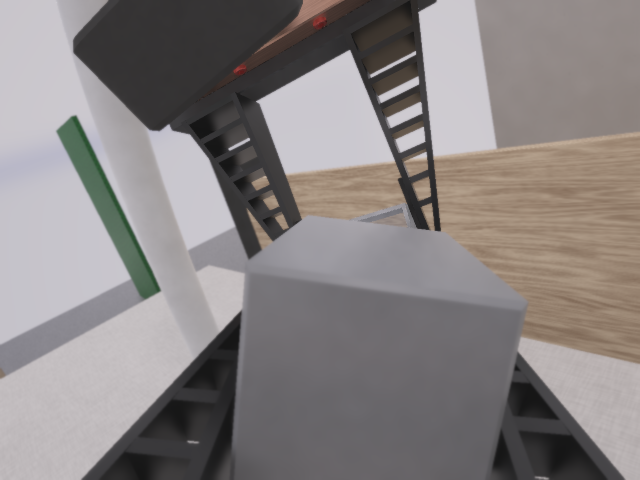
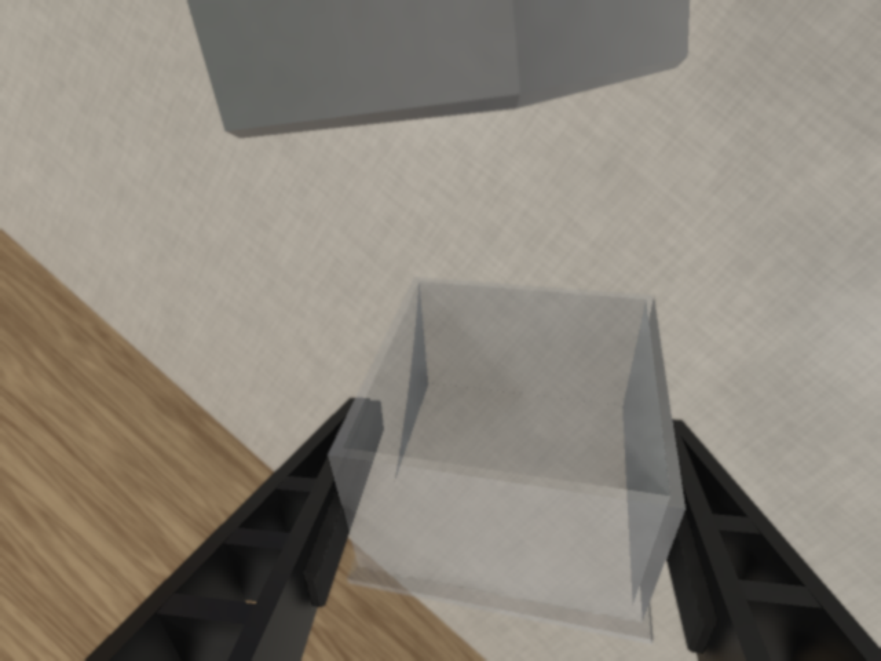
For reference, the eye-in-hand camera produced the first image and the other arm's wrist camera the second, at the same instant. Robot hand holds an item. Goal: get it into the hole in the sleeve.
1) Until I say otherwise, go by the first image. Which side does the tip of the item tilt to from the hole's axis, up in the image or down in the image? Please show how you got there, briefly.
Tip at (366, 287)
50 mm back along its center line: (364, 387)
If it were straight, that would be at (300, 333)
The difference has a component of 50.3 px down in the image
At about 6.63 px/mm, that's 50.3 / 6.63 = 7.6 mm
Its back end leans asin(7.6 / 50) = 9° that way, so its tip points up in the image
So: Up
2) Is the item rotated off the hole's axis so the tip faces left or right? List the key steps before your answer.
Tip at (366, 287)
50 mm back along its center line: (364, 387)
If it were straight, that would be at (300, 333)
The difference has a component of 61.3 px right
At about 6.45 px/mm, that's 61.3 / 6.45 = 9.5 mm
Its back end leans asin(9.5 / 50) = 11° that way, so its tip points left
So: Left
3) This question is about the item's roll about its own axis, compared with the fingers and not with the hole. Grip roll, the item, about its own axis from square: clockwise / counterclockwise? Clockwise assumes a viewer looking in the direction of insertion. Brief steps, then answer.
Across its tip, its midline runs from (305, 279) to (429, 296)
Square in the fingers, that would run from (305, 284) to (430, 291)
So it's rolled about 5° clockwise
So: Clockwise
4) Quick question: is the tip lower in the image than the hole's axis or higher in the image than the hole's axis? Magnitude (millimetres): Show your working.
Tip at (366, 287), hole at (365, 272)
Gap along the axis ≈ 34.3 mm
Pushed straight in, it lands at (386, 274)
Its miss has a component of 0.7 px down in the image
Scale that way ≈ 2.79 px/mm
Offset = 0.7 / 2.79 = 0.3 mm
So: Lower, 0.3 mm
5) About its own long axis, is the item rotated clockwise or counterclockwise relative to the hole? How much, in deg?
Clockwise, 24°
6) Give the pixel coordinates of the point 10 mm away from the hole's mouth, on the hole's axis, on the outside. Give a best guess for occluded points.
(359, 275)
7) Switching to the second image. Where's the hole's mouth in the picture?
(515, 363)
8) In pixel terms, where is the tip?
(462, 102)
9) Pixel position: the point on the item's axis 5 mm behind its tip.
(456, 51)
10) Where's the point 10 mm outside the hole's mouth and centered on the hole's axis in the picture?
(517, 305)
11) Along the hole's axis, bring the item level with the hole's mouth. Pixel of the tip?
(468, 347)
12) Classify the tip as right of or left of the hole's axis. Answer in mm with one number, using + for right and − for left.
-6.7
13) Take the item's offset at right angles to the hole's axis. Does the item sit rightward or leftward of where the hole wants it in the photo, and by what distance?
Leftward, 6.7 mm
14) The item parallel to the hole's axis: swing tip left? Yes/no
Yes
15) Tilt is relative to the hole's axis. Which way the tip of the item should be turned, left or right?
It should be turned to the left.
